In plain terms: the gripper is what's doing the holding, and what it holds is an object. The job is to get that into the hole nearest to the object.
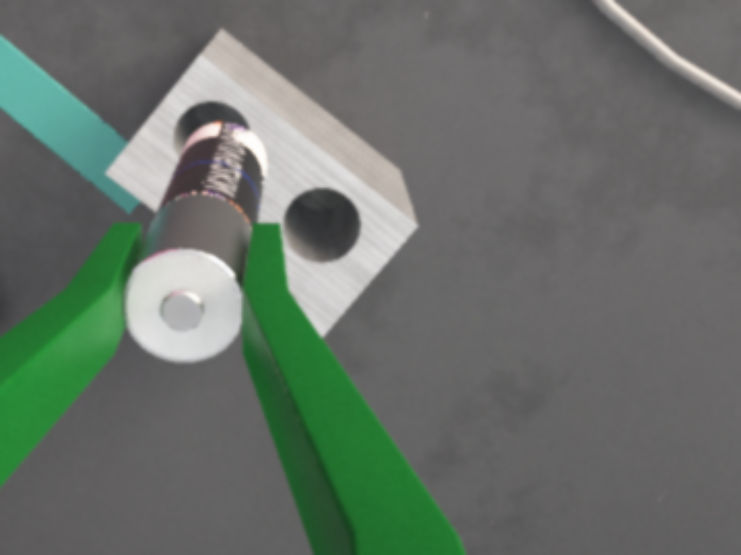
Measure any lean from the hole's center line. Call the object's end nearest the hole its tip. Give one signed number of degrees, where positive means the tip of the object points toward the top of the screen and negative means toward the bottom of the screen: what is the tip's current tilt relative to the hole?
4
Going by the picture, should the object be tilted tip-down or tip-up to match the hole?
tip-down
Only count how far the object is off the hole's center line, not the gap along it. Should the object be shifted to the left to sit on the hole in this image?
Yes
